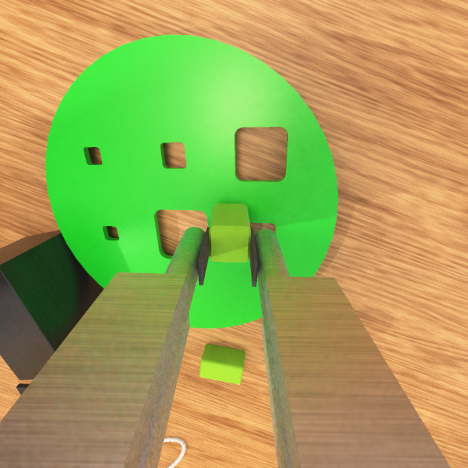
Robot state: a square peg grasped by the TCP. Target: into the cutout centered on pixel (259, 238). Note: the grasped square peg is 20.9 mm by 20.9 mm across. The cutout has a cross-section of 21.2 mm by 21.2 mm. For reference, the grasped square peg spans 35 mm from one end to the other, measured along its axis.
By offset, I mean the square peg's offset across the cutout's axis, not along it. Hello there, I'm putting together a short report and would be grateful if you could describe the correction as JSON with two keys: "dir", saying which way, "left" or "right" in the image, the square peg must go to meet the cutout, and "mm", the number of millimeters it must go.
{"dir": "right", "mm": 21}

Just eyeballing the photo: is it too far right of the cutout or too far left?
It's too far left.

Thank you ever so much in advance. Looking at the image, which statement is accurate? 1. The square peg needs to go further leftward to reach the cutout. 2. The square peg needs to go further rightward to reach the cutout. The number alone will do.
2

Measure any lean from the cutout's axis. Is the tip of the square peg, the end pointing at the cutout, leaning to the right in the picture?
No

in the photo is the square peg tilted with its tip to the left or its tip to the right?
left

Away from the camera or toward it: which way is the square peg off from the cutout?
toward
